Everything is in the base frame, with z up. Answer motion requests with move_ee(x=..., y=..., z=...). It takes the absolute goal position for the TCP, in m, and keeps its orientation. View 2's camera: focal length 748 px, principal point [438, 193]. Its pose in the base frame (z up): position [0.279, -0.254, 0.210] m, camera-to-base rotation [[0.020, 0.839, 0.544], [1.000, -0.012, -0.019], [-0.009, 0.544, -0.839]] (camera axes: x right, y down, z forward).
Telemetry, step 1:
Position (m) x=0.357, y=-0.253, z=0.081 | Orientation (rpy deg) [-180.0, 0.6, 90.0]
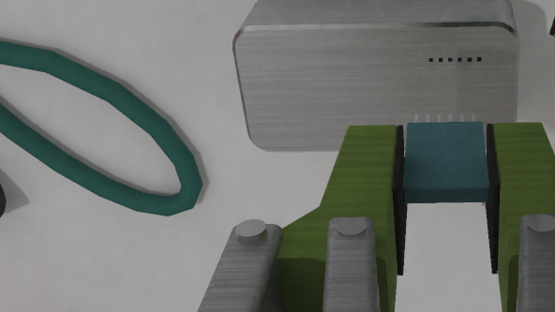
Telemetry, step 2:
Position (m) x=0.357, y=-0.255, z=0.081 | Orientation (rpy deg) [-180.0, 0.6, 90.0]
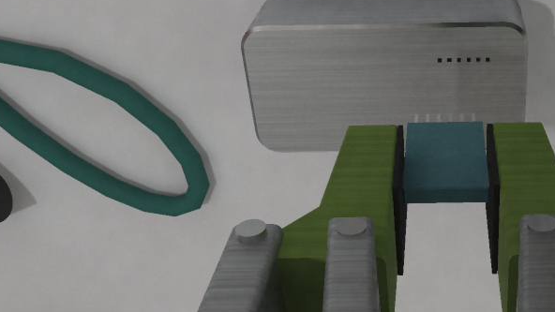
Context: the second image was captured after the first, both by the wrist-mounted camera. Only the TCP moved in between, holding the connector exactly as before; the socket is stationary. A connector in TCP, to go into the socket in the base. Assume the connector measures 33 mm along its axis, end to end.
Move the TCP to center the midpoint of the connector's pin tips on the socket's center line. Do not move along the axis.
move_ee(x=0.358, y=-0.250, z=0.081)
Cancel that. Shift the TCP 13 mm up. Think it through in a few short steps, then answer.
Now at x=0.357, y=-0.255, z=0.081
Move by x=0.000, y=0.000, z=0.013
x: 0.357 + 0.000 = 0.357
y: -0.255 + 0.000 = -0.255
z: 0.081 + 0.013 = 0.094
Answer: move_ee(x=0.357, y=-0.255, z=0.094)
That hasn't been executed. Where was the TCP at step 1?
x=0.357, y=-0.253, z=0.081
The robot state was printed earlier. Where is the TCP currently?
x=0.357, y=-0.255, z=0.081
